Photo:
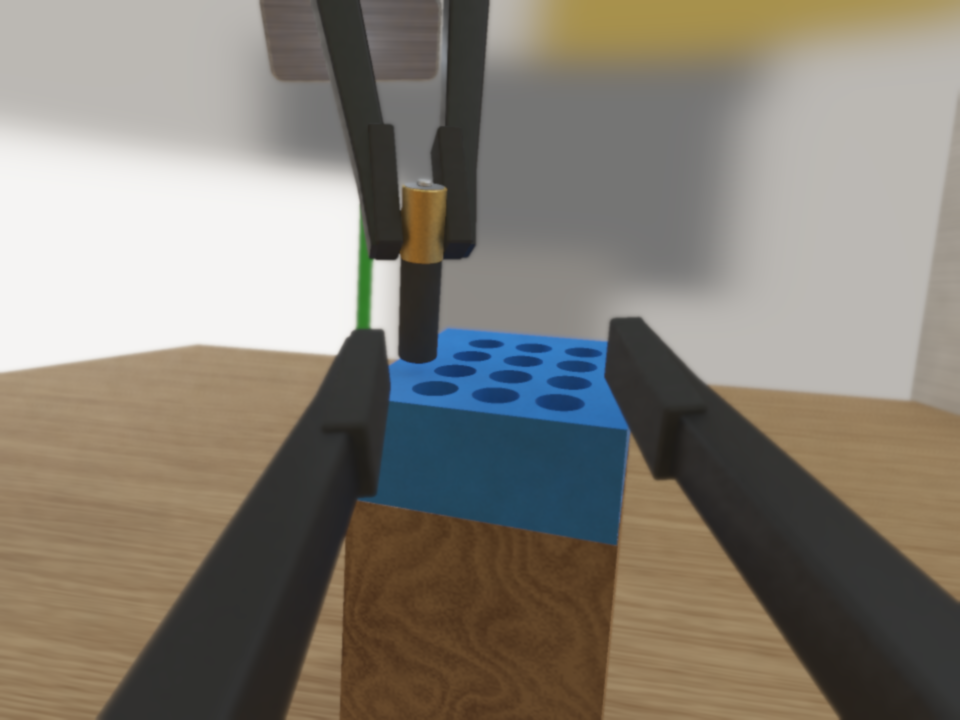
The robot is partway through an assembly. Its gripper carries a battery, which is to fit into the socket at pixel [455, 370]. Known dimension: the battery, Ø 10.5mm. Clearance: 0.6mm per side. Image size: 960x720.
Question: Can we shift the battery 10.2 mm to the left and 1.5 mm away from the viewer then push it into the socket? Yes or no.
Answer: No. That move goes the wrong way. Tilt the battery's back end 3.2 degrees to the left and 9.4 degrees away from the viewer, pivoting on its tip. Move the battery 10.2 mm to the right and 1.5 mm away from the viewer. Then push it straight in.
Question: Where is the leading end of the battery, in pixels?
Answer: (417, 356)
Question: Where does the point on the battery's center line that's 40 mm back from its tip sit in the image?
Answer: (423, 203)
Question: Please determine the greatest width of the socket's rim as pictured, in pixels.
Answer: 43 px
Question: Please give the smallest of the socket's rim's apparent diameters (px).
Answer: 13 px
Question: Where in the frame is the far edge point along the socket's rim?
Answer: (454, 364)
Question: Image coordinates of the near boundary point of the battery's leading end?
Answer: (416, 364)
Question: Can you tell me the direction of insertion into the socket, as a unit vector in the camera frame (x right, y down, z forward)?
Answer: [-0.02, 0.96, 0.28]
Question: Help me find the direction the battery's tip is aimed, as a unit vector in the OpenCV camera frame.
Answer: [-0.08, 0.90, 0.43]
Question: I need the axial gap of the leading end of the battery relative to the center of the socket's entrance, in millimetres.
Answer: 4.6 mm
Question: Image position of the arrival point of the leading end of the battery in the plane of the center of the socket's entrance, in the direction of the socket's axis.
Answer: (417, 372)
